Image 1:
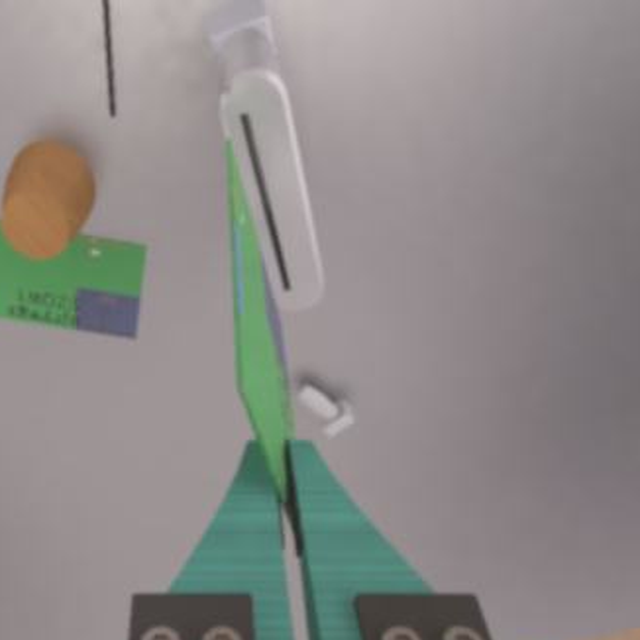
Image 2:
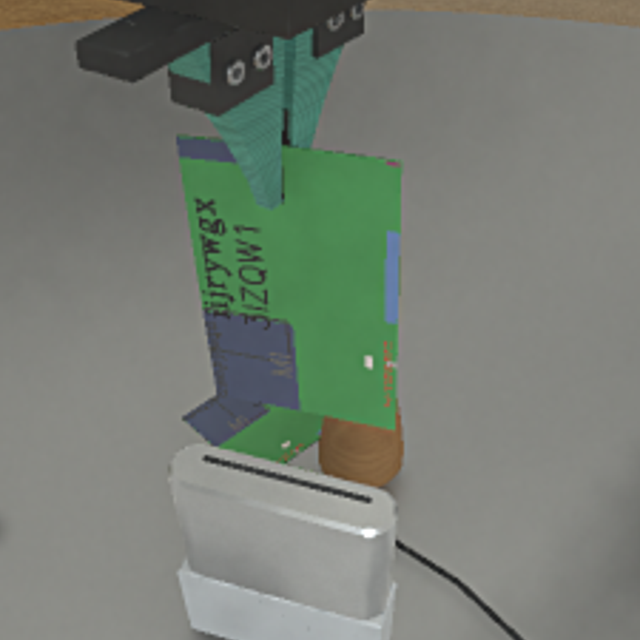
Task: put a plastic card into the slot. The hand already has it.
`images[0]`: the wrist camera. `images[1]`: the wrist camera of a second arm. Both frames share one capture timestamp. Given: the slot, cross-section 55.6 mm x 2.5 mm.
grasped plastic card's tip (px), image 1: (257, 242)
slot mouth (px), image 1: (268, 211)
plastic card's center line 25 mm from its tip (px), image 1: (262, 296)
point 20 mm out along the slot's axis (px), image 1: (273, 241)
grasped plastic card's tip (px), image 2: (304, 410)
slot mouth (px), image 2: (285, 478)
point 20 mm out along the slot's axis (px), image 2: (282, 436)
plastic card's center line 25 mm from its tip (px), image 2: (299, 345)
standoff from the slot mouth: 29.0 mm
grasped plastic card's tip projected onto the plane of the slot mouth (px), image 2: (305, 474)
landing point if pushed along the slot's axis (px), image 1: (251, 197)
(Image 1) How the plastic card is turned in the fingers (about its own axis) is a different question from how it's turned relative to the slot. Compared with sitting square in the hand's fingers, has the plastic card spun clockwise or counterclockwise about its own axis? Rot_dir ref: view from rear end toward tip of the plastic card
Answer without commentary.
counterclockwise
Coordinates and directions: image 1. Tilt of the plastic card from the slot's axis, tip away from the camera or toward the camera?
toward
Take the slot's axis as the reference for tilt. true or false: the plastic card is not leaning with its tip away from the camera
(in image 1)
true
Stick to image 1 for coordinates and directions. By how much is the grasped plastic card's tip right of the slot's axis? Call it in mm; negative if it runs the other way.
-4.3
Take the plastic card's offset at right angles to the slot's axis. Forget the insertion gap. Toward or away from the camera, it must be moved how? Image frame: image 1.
Away from the camera
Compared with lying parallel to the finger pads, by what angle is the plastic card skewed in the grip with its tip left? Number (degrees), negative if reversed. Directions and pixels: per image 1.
-1
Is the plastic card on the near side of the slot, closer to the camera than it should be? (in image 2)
No
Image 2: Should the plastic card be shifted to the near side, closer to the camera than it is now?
Yes
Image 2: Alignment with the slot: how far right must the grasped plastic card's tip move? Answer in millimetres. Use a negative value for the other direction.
-6.4
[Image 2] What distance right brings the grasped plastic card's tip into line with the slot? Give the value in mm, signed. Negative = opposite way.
-6.4
